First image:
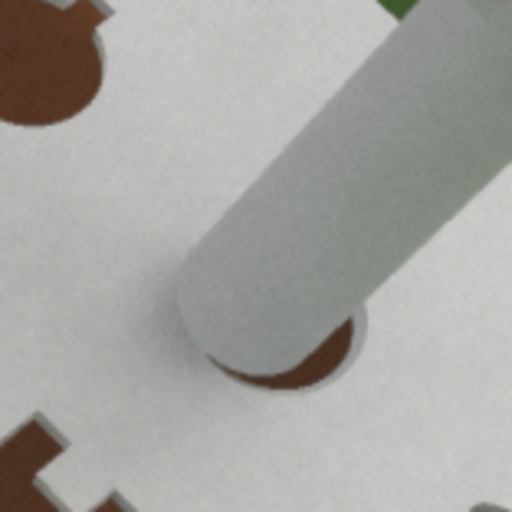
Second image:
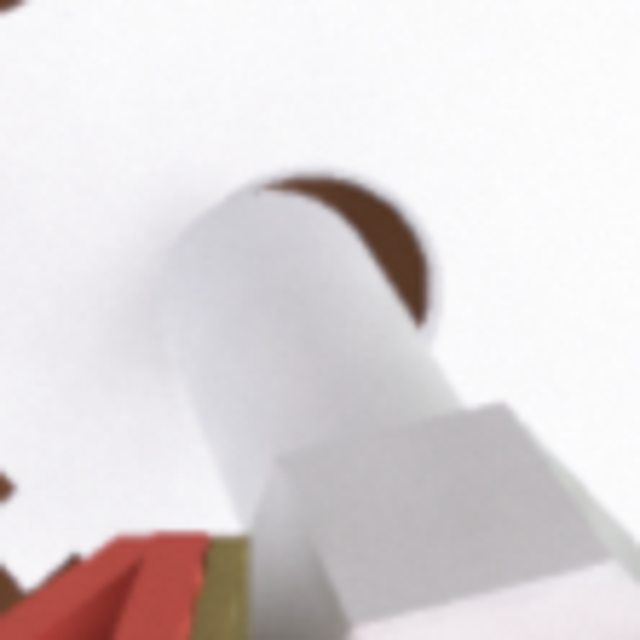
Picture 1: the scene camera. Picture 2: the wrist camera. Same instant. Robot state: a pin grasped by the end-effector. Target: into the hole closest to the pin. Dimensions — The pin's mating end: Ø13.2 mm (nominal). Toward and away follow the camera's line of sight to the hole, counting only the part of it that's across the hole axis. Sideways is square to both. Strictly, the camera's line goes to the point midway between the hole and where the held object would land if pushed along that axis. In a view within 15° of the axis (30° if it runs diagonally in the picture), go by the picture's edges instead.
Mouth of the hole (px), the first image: (278, 310)
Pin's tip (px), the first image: (249, 303)
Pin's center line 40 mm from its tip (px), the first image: (464, 84)
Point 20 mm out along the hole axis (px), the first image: (335, 202)
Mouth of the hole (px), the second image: (315, 291)
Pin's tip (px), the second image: (266, 298)
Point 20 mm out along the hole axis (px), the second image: (299, 380)
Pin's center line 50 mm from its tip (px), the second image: (404, 566)
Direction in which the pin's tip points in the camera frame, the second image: [-0.19, -0.27, 0.94]
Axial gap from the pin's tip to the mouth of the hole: 1.4 mm
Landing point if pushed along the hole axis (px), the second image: (267, 292)
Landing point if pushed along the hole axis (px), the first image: (245, 310)
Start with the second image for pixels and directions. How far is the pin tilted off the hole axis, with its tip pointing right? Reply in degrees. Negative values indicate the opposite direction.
-11
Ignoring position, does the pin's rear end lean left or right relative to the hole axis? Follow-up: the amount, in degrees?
Right, 11 deg
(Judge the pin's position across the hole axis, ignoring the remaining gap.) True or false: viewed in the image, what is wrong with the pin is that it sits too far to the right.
False
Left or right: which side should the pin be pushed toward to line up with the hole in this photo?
right
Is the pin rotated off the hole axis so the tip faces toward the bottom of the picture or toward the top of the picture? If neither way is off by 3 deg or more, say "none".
none
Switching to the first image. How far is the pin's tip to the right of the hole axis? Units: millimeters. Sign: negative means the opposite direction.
-2.5
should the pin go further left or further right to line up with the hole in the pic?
further right
